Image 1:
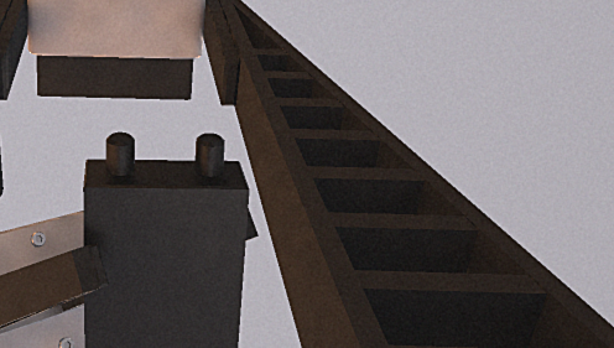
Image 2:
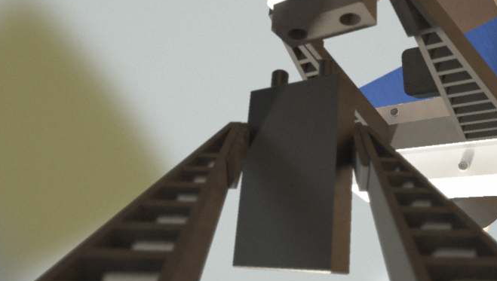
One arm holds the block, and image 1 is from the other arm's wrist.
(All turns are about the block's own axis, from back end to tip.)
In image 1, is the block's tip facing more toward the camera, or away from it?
Toward
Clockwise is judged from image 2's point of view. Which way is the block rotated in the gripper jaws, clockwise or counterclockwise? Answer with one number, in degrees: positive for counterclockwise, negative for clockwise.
31
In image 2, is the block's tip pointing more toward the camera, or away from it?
Away
